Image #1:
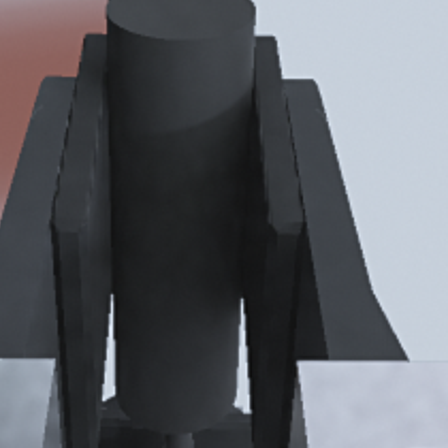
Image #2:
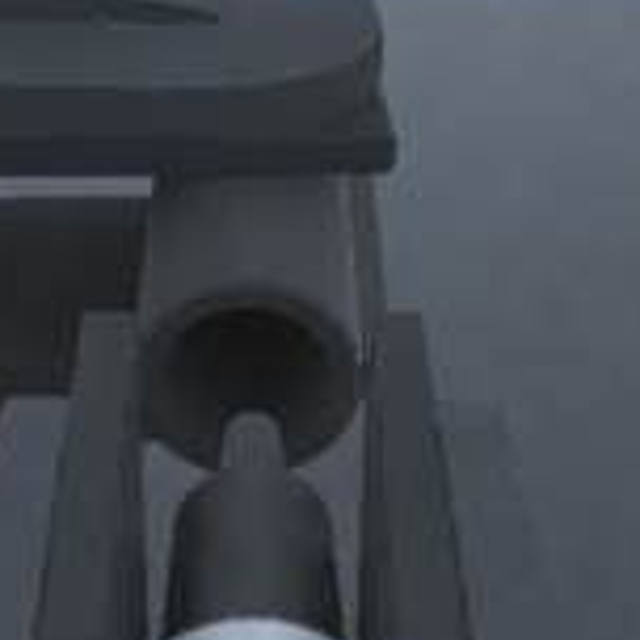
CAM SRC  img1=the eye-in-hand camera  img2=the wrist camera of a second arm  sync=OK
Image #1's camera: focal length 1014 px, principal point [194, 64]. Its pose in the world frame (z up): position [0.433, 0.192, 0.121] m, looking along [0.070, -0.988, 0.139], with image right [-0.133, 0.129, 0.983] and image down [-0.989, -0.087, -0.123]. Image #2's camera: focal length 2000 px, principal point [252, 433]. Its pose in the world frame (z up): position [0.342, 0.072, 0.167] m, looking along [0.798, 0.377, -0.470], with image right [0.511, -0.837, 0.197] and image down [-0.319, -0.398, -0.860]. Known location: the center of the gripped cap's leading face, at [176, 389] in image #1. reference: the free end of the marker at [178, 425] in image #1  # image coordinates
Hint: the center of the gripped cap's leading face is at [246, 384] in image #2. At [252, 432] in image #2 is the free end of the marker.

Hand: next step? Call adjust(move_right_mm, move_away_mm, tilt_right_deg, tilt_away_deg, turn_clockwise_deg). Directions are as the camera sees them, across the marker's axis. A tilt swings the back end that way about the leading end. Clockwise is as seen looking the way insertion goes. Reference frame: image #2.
adjust(0.3, -0.3, 0, 0, 0)
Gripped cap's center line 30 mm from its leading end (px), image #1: [180, 68]
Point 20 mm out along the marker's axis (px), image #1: [181, 235]
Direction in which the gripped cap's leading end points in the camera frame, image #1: [-0.02, 0.89, 0.45]
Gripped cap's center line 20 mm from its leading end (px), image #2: [249, 187]
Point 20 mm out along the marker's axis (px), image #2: [252, 220]
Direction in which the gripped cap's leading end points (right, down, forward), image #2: [-0.01, 0.54, -0.84]
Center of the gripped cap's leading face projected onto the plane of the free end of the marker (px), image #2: [246, 437]
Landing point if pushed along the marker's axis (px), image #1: [175, 427]
